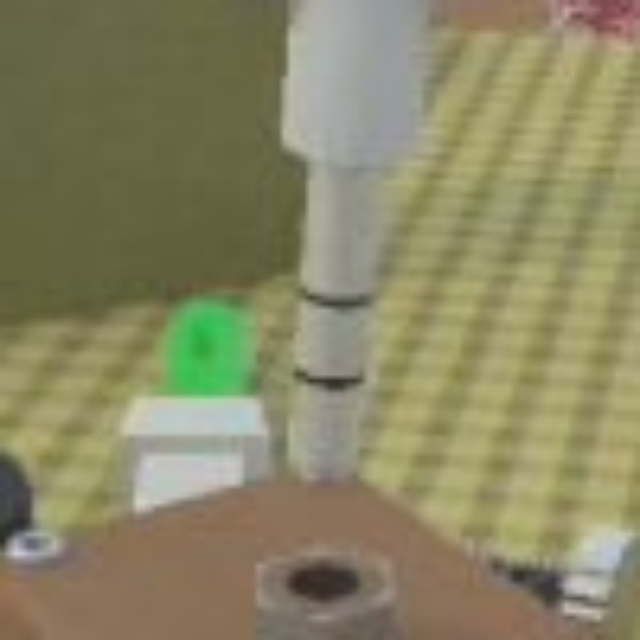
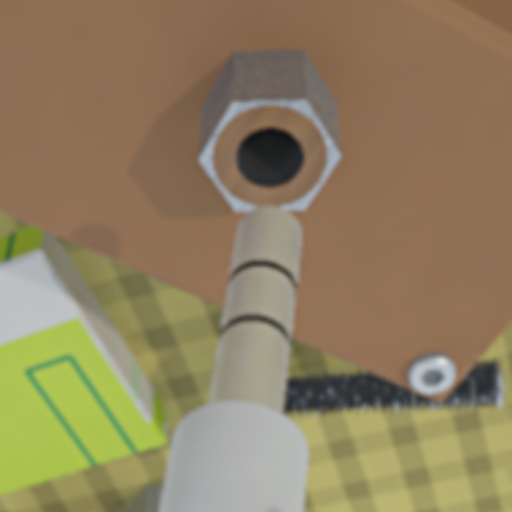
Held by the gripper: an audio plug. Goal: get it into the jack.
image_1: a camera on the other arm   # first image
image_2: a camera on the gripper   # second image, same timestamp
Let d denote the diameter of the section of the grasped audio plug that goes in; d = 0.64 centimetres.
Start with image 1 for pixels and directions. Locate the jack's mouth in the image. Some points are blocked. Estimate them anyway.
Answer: x=323, y=582

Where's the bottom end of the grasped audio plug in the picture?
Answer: x=321, y=465

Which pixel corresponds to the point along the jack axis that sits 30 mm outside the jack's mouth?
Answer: x=318, y=278

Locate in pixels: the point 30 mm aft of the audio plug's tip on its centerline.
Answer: x=349, y=144

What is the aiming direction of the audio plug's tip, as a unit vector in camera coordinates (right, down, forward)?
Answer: [-0.11, 0.85, 0.52]

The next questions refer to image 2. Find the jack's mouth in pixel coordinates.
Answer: x=269, y=157

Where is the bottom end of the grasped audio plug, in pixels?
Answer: x=270, y=227

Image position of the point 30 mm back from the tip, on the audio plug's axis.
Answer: x=239, y=450

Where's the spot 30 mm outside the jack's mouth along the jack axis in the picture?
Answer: x=271, y=346

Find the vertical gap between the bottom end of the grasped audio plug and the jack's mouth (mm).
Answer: 12.2 mm

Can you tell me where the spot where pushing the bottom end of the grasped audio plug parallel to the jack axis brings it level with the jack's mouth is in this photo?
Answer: x=270, y=157

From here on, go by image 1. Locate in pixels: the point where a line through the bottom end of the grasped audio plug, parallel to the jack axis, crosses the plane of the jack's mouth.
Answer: x=323, y=582

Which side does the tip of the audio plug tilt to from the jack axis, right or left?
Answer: left

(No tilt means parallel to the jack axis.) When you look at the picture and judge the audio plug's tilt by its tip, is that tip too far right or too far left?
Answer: The tip is too far left.

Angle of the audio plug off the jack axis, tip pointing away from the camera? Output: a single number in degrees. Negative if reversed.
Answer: 1

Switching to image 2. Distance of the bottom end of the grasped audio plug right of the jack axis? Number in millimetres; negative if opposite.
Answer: 0.0

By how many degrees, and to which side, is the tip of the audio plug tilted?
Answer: 5° to the right

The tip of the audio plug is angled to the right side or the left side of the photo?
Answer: It is angled to the right side.
